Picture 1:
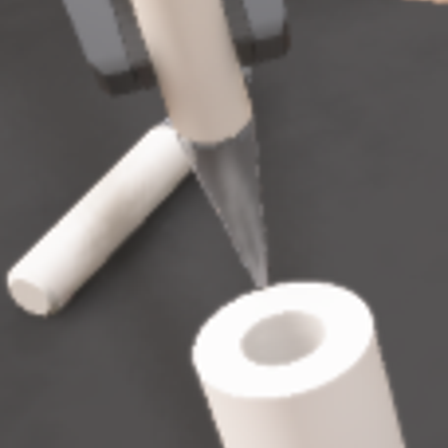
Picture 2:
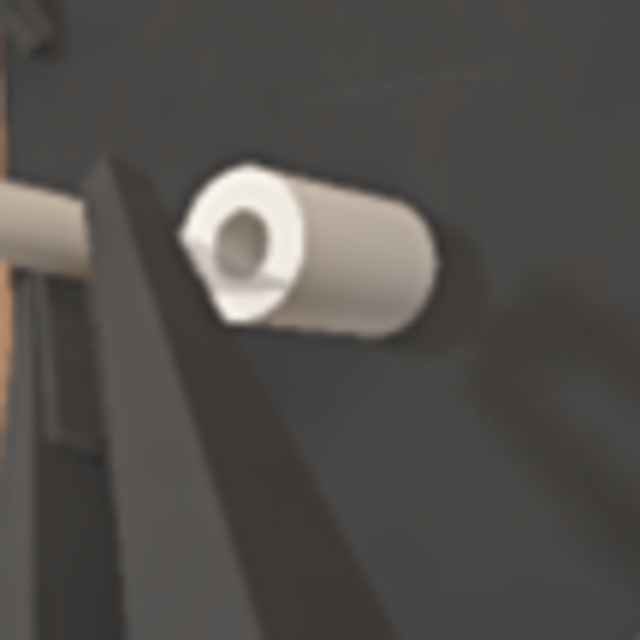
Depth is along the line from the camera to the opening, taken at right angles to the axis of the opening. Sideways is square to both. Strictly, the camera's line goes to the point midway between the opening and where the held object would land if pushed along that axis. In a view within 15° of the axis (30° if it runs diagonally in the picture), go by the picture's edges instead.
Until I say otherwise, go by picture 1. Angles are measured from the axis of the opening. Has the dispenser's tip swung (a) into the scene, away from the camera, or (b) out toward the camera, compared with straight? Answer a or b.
a
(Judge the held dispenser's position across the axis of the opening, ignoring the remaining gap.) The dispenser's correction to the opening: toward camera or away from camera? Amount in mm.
Toward camera, 10 mm.
